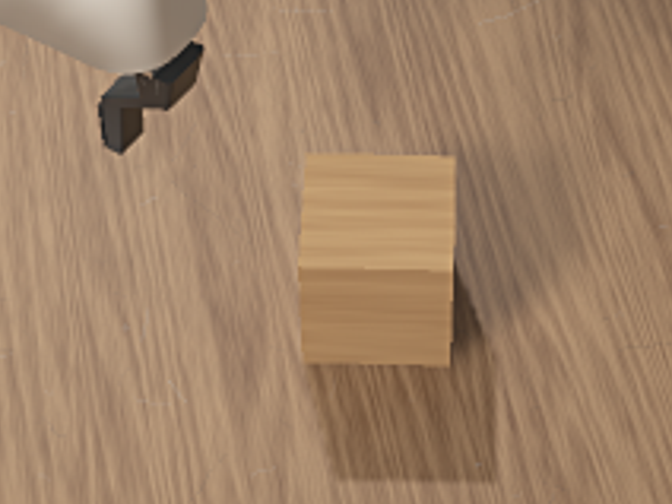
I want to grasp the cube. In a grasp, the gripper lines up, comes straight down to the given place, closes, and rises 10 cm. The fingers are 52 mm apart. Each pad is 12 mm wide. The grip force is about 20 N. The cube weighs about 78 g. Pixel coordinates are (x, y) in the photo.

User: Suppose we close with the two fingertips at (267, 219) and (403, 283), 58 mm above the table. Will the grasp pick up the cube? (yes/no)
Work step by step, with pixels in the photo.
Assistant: Way in: clear.
Between the pads: nothing. They close 8 mm short of it.
Answer: no
